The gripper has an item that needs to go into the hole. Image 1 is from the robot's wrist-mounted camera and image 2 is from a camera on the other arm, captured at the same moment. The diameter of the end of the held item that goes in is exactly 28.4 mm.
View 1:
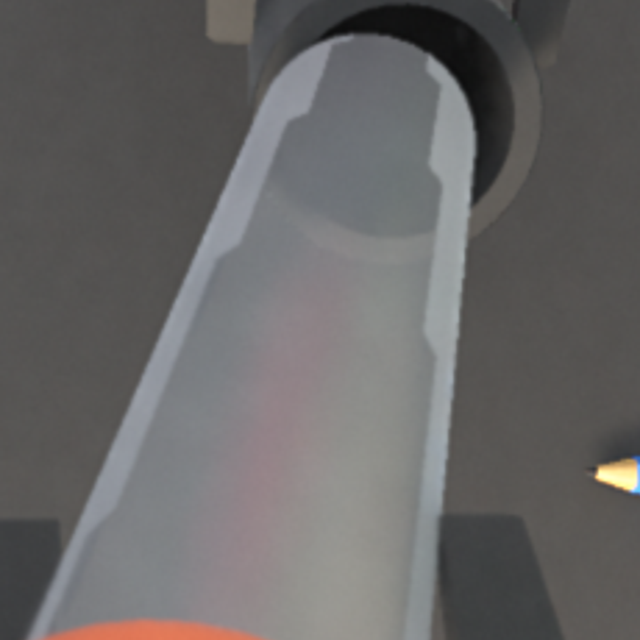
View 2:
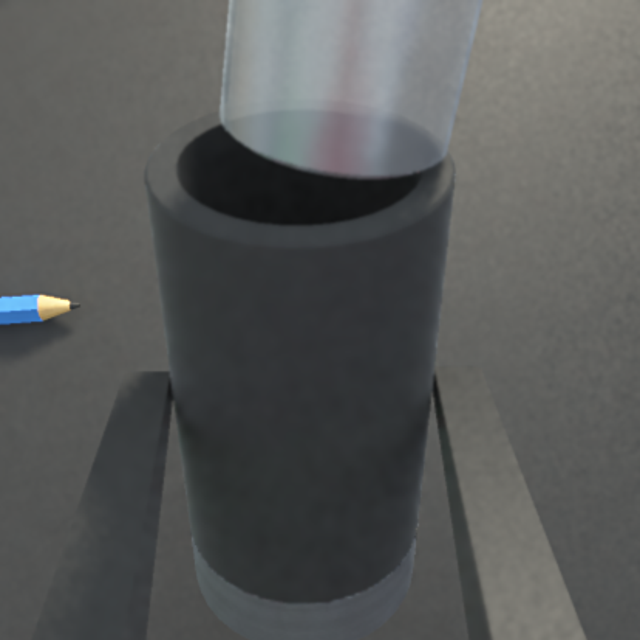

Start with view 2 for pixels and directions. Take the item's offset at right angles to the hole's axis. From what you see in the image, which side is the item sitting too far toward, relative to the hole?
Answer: The right
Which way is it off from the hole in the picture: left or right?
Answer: Right
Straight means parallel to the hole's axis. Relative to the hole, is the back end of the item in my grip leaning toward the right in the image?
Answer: Yes
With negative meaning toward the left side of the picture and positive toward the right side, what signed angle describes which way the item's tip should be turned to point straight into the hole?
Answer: +8°
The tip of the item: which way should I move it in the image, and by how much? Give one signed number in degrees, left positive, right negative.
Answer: -8°
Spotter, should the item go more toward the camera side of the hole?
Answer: Yes
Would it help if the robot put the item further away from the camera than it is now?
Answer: No
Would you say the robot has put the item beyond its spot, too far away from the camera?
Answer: Yes
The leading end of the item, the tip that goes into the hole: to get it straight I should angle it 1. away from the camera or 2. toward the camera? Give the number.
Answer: 1
